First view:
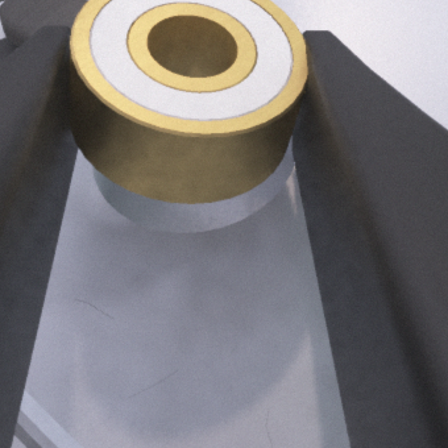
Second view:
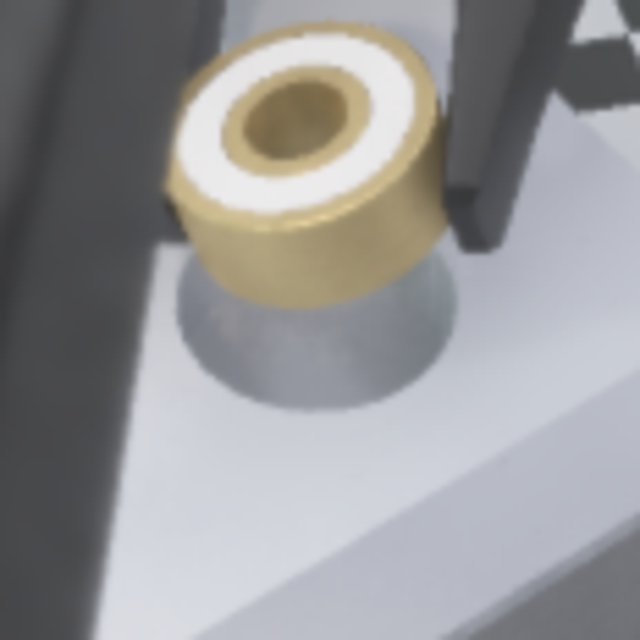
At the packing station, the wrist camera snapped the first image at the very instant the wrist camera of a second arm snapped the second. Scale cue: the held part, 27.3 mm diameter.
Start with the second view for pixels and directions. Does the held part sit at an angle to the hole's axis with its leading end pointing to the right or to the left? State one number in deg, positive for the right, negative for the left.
15
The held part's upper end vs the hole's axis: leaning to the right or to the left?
Left
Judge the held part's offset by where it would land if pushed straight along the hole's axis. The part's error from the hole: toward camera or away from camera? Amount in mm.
Away from camera, 3.8 mm.
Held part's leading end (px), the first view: [180, 115]
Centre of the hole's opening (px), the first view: [194, 146]
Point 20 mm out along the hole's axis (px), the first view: [170, 38]
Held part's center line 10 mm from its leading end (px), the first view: [190, 55]
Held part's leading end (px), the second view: [326, 200]
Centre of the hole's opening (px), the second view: [316, 301]
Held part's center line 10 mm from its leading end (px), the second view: [300, 131]
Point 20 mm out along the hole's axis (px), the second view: [319, 163]
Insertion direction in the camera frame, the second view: [-0.06, 0.72, 0.69]
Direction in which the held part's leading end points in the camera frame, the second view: [0.20, 0.70, 0.68]
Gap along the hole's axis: 10.7 mm
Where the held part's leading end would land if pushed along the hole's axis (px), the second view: [324, 272]
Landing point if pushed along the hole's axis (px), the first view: [192, 169]
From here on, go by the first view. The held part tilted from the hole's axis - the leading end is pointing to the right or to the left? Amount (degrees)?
Left, 15 degrees
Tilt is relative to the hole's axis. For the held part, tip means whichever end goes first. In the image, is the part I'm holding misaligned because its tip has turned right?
No
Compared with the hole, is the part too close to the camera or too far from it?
Too close
